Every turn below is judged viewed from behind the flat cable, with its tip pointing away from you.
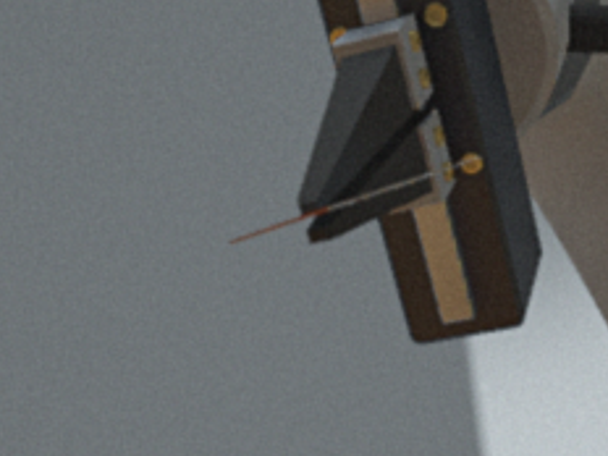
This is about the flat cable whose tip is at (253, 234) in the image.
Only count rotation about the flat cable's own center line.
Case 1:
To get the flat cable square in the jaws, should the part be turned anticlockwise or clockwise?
Anticlockwise
